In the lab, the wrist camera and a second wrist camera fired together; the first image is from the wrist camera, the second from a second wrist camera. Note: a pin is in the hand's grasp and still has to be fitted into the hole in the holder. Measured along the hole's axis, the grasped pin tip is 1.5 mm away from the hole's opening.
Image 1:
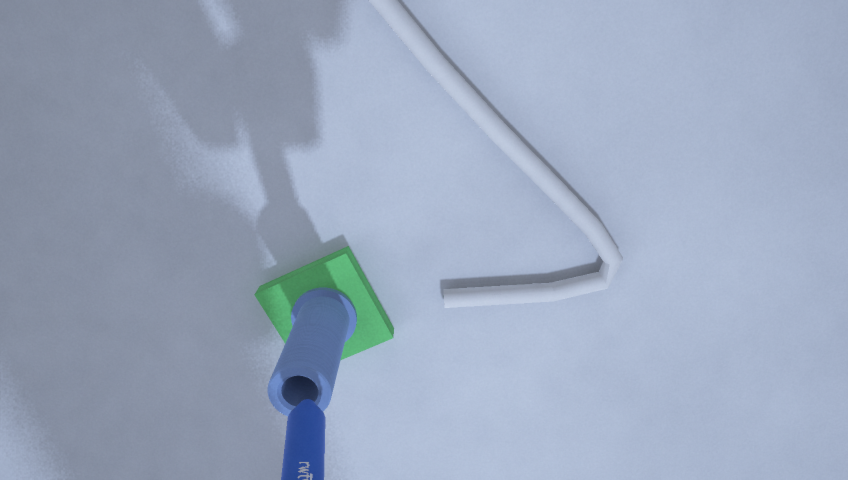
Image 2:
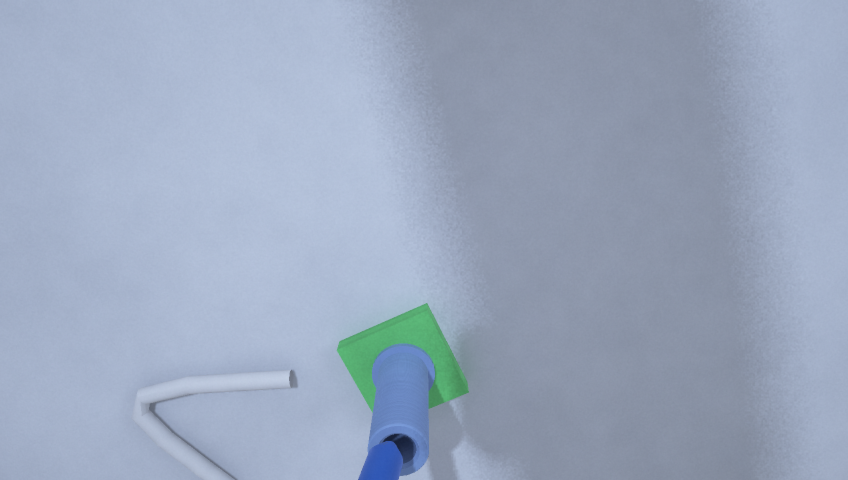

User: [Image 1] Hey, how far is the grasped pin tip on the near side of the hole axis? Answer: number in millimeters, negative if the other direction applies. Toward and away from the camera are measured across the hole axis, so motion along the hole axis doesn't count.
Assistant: -1

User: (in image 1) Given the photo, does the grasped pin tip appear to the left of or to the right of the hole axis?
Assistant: Right

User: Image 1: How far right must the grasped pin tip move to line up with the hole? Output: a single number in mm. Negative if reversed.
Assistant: -3

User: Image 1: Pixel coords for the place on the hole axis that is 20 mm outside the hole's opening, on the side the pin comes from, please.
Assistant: [279, 452]

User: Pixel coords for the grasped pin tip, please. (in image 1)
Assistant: [307, 405]

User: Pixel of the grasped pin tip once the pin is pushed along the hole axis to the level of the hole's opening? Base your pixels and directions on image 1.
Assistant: [308, 401]

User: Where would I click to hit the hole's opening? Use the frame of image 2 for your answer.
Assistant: [398, 451]

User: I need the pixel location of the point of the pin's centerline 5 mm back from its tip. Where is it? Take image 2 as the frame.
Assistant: [385, 460]

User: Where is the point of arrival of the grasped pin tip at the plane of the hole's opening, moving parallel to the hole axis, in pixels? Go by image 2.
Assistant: [389, 443]

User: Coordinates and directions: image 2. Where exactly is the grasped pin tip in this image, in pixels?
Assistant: [389, 447]

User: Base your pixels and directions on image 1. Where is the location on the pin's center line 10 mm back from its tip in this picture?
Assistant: [305, 435]

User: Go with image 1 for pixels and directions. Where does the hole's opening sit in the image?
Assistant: [299, 393]

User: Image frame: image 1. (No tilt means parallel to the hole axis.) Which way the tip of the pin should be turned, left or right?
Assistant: It should be turned to the right.
